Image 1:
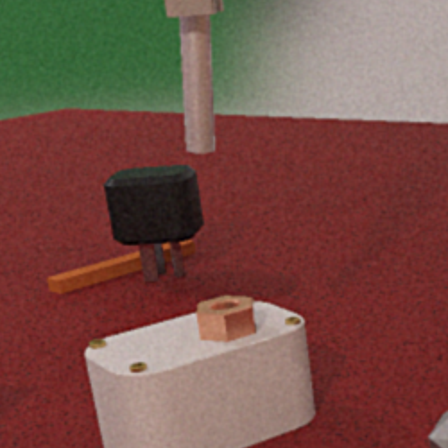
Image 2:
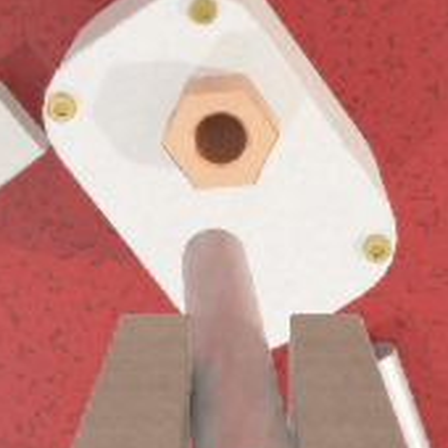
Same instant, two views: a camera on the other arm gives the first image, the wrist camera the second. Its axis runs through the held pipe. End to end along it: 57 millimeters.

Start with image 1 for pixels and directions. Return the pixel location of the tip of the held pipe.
[200, 149]
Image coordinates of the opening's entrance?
[224, 304]
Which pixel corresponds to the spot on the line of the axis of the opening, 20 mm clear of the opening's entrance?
[214, 235]
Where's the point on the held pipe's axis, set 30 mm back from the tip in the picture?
[195, 31]
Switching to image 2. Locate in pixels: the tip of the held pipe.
[214, 260]
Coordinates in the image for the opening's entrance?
[220, 140]
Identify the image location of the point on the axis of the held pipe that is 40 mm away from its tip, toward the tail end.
[236, 407]
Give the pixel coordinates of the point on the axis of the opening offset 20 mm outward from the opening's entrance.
[217, 187]
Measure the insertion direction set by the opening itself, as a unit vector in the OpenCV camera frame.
[-0.02, -0.24, 0.97]
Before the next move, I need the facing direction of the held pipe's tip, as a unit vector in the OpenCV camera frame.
[-0.08, -0.13, 0.99]
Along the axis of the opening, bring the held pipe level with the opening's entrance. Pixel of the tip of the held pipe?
[221, 141]
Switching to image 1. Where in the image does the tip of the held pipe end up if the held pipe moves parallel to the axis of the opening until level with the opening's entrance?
[223, 304]
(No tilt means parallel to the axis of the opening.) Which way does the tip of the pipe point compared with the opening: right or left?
Left
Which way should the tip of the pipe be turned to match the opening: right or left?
Right
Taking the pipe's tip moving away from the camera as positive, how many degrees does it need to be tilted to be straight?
-4.9°
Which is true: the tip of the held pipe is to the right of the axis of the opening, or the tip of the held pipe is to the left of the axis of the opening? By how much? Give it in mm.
left, 0.1 mm
